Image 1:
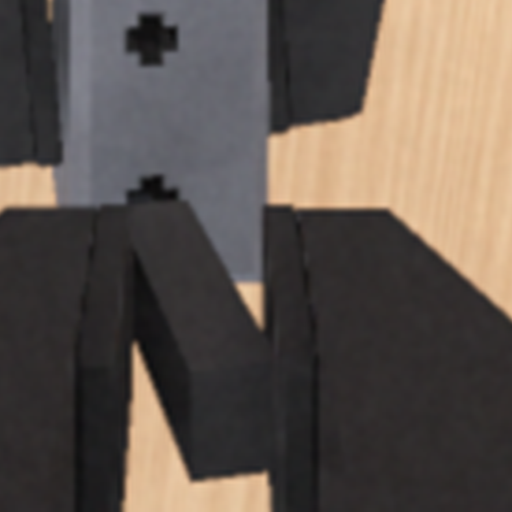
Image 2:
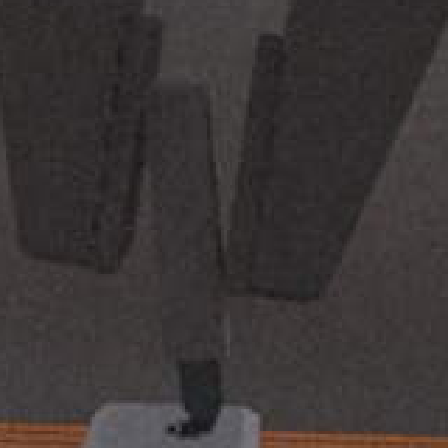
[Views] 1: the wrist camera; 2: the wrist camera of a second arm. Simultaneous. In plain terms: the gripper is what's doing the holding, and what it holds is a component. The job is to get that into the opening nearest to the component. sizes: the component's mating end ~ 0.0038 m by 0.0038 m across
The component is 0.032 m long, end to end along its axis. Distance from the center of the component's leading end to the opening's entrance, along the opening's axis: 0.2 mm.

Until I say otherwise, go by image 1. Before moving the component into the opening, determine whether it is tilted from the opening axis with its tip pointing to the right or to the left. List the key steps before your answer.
Tip at (133, 209)
30 mm back along its center line: (228, 408)
If it were straight, that would be at (188, 403)
The difference has a component of 37.9 px to the right
At about 16.89 px/mm, that's 37.9 / 16.89 = 2.2 mm
Its rear end leans asin(2.2 / 30) = 4° that way, so its tip points to the left
Final answer: left
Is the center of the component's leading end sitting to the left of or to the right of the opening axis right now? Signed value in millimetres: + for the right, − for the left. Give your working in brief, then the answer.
Tip at (133, 209), opening at (152, 202)
Gap along the axis ≈ 0.2 mm
Pushed straight in, it lands at (133, 207)
Its miss has a component of 19.8 px to the left
Scale that way ≈ 12.86 px/mm
Offset = 19.8 / 12.86 = 1.5 mm
Final answer: -1.5
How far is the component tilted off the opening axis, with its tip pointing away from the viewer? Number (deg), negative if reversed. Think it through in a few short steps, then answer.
If it were straight, the component would be seen about 22° from end-on
It's seen about 25° from end-on
Its rear end leans 25 - 22 = 3° away from the viewer, so its tip points toward the viewer
Final answer: -3
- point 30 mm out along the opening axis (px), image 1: (212, 394)
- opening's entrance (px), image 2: (188, 429)
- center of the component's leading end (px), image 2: (205, 426)
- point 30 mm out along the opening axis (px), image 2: (186, 101)
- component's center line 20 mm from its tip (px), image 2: (186, 208)
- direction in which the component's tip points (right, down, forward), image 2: [0.09, 0.99, 0.06]
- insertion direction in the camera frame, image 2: [0.01, 1.00, 0.08]
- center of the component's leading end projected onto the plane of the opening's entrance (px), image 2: (205, 428)
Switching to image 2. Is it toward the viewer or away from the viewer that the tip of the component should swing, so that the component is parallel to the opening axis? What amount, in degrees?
1 deg away
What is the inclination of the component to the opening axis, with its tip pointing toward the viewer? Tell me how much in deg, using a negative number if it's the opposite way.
1
